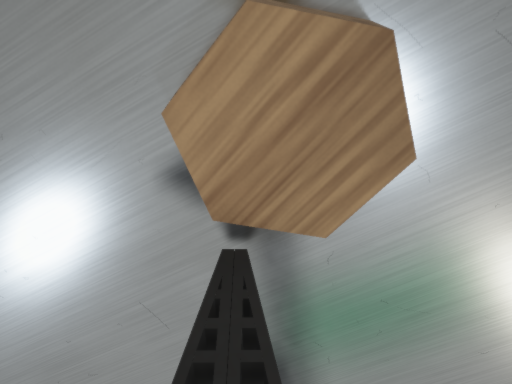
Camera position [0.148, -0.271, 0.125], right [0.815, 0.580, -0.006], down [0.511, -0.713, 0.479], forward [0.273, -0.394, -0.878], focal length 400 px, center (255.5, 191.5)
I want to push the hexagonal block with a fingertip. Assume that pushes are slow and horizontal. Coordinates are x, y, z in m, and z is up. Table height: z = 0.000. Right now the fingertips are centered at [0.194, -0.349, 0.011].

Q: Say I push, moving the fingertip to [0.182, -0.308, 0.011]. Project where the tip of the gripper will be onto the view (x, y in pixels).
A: [276, 155]

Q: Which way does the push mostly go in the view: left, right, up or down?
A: up

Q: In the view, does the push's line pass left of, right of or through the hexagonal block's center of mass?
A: Through it

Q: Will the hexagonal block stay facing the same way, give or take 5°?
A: Yes
